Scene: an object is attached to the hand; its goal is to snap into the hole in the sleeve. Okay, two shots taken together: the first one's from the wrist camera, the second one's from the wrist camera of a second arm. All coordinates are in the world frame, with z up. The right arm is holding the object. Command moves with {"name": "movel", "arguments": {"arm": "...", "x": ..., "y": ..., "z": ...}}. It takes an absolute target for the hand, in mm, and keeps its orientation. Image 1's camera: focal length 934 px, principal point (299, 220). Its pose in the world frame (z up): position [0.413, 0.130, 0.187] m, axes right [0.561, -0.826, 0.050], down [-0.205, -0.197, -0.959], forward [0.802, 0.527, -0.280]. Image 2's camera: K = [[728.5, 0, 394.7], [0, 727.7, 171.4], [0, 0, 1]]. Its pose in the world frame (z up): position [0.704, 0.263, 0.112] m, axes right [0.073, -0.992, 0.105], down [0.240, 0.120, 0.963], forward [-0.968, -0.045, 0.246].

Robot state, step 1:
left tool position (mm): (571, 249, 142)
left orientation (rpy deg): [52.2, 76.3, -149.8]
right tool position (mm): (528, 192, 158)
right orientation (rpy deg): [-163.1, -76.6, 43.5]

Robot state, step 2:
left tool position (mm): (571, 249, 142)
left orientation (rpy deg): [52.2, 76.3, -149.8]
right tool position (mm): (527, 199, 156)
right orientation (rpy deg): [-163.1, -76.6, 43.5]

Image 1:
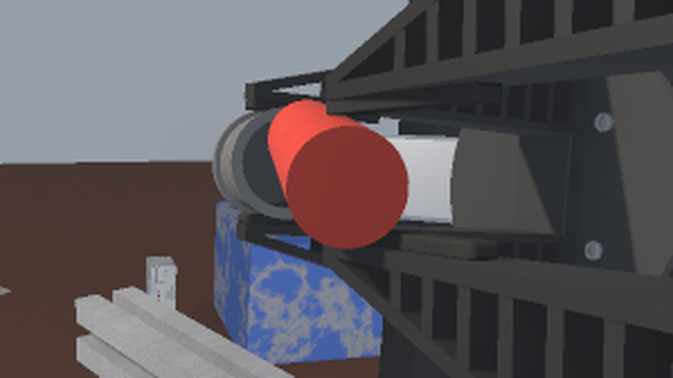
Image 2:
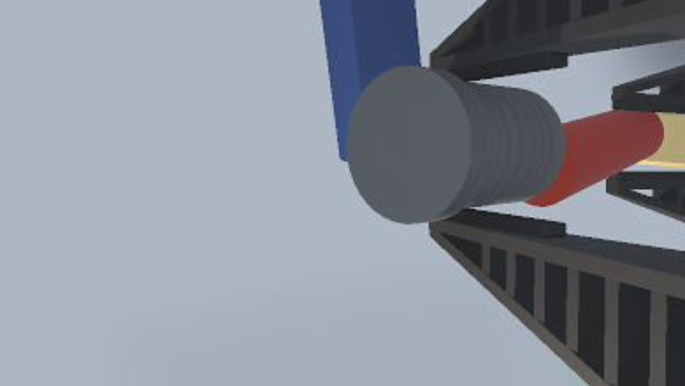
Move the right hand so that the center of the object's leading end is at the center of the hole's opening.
{"name": "movel", "arguments": {"arm": "right", "x": 528, "y": 204, "z": 150}}
